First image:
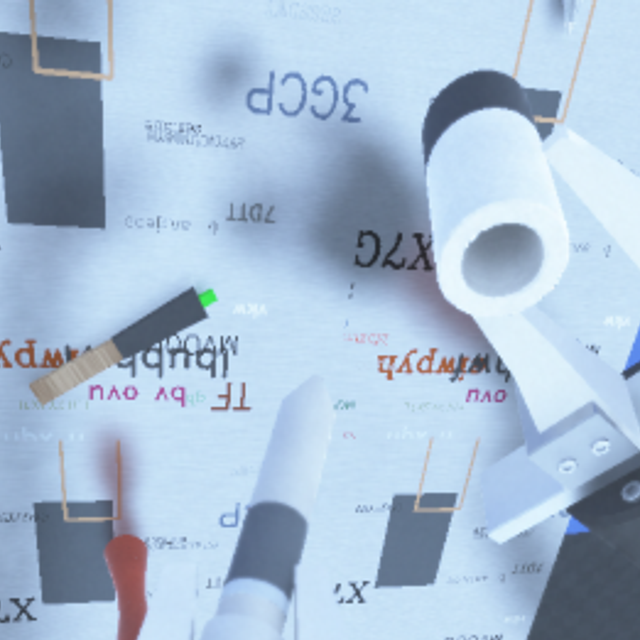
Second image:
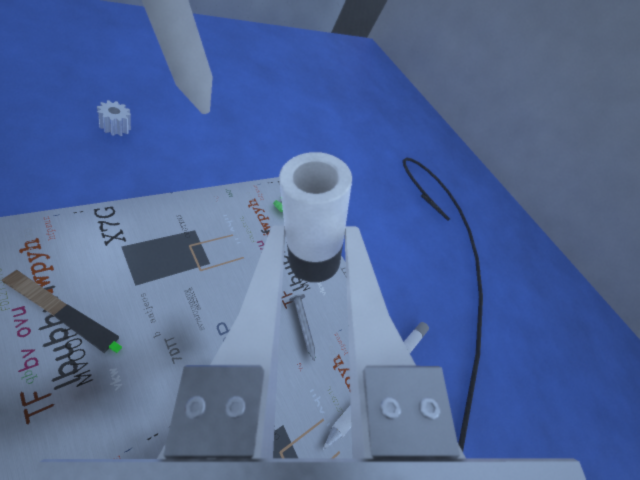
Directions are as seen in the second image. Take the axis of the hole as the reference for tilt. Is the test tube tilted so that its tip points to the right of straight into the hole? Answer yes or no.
yes
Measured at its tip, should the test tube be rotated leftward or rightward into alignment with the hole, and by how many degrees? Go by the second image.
Leftward, 4°
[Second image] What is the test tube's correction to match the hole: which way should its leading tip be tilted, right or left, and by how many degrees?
Left, 4 degrees
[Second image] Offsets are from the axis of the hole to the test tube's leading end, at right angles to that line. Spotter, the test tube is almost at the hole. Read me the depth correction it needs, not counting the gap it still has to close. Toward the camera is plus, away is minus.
+18.0 mm
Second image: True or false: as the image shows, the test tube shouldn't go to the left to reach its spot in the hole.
True
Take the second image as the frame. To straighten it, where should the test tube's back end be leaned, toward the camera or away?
It should be leaned toward the camera.
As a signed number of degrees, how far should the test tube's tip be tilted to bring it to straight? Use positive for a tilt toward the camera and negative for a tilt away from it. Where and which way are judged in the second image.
-8°
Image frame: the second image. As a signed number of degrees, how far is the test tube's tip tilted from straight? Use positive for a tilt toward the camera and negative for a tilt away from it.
+8°
